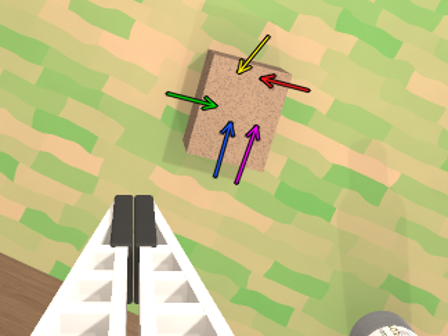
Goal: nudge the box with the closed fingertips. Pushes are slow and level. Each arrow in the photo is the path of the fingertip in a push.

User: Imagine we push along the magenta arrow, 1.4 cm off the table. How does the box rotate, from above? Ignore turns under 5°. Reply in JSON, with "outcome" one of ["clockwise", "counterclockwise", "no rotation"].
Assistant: {"outcome": "counterclockwise"}
